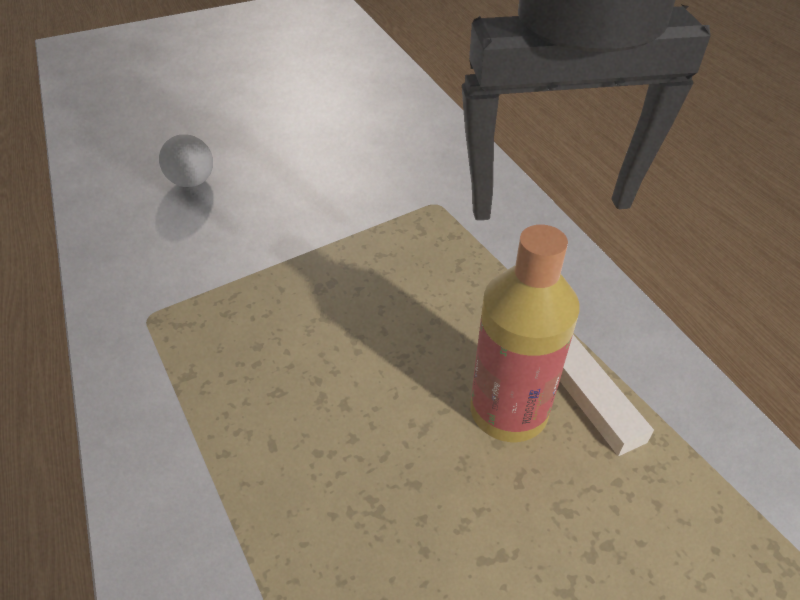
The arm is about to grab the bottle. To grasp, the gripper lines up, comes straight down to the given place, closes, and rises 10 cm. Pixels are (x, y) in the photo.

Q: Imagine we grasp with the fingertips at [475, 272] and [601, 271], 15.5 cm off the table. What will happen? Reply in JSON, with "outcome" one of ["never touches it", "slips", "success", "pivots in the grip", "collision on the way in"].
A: {"outcome": "success"}
